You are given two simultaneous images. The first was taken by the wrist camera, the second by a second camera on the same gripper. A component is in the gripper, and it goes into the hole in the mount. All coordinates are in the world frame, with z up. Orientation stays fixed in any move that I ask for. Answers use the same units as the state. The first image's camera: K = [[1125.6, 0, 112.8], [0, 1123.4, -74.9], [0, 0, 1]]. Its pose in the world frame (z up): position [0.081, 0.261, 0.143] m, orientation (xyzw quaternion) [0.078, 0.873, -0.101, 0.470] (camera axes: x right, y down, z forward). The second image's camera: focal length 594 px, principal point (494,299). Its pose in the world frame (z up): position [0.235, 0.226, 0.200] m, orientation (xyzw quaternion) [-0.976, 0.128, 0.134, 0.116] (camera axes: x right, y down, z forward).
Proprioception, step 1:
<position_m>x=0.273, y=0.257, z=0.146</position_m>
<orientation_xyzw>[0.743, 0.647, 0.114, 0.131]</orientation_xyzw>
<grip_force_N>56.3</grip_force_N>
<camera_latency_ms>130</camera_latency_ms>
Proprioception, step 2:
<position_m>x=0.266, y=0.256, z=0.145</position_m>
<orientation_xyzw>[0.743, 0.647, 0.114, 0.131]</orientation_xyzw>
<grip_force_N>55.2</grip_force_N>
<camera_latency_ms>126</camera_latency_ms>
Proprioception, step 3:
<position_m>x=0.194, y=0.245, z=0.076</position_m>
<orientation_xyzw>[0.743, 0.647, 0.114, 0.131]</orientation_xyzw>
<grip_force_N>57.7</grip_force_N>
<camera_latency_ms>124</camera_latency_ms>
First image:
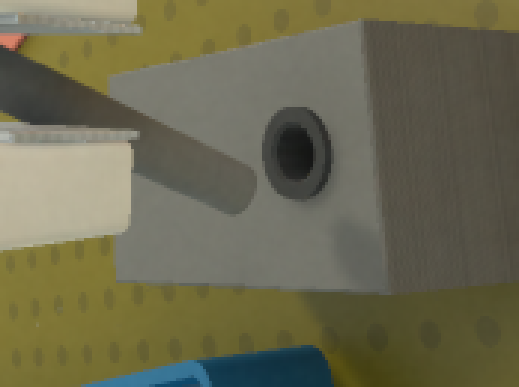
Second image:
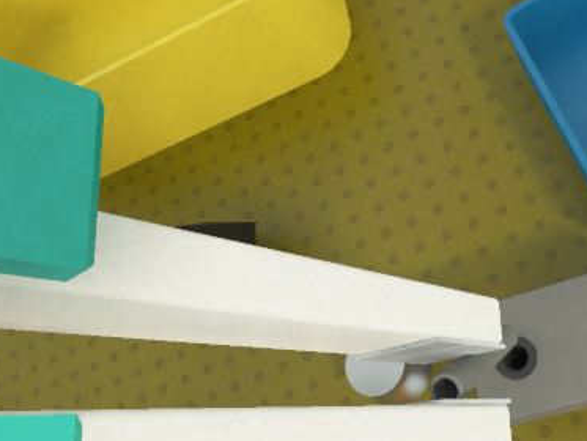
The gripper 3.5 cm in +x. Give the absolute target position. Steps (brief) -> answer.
Now at x=0.194, y=0.245, z=0.076
Move by x=0.035, y=0.000, z=0.000
x: 0.194 + 0.035 = 0.229
y: 0.245 + 0.000 = 0.245
z: 0.076 + 0.000 = 0.076
=> x=0.229, y=0.245, z=0.076
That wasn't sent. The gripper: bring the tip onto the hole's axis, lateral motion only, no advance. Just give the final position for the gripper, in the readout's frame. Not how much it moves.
x=0.193, y=0.240, z=0.076
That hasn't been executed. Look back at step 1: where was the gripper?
x=0.273, y=0.257, z=0.146
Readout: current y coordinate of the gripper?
0.245
